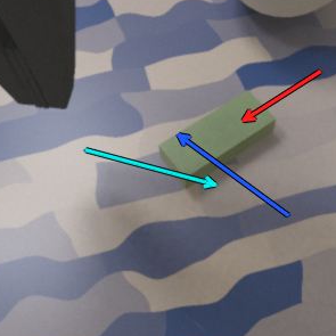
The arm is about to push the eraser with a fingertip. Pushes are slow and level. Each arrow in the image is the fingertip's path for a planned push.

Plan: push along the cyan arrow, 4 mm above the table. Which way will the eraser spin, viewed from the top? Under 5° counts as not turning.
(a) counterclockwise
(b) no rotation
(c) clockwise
a
